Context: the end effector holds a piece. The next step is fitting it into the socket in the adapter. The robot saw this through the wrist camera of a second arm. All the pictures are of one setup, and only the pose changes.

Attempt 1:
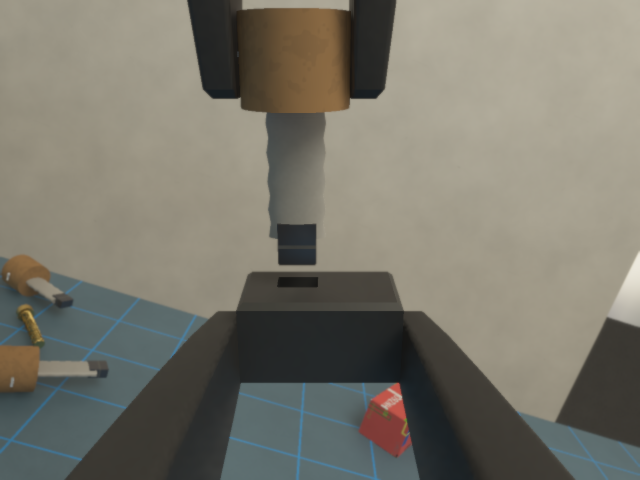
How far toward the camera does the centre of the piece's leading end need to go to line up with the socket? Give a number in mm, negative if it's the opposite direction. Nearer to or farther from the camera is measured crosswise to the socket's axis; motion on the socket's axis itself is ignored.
0.0
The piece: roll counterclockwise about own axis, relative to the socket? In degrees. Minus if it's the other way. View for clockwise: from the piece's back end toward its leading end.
0
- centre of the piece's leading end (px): [297, 261]
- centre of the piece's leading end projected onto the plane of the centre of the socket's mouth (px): [297, 281]
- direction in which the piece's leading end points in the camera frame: [0.00, 0.94, 0.33]
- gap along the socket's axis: 4.3 mm

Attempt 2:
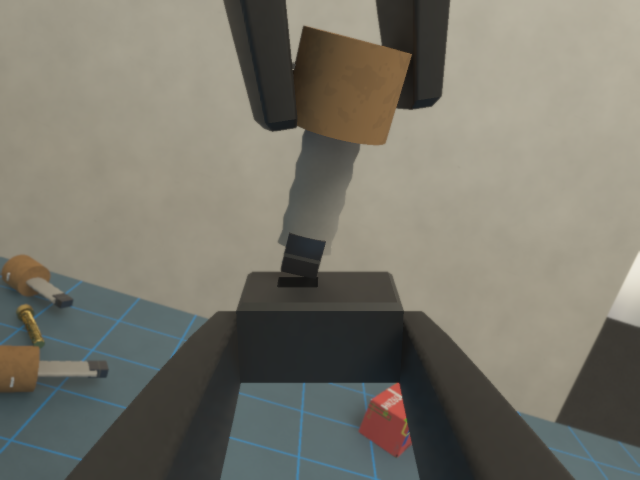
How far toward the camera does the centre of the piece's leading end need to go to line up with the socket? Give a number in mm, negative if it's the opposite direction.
2.4
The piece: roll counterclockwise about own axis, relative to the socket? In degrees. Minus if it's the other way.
0
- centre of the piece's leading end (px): [298, 270]
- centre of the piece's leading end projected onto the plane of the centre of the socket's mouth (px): [298, 277]
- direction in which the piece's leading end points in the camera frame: [-0.24, 0.90, 0.36]
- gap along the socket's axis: 1.4 mm
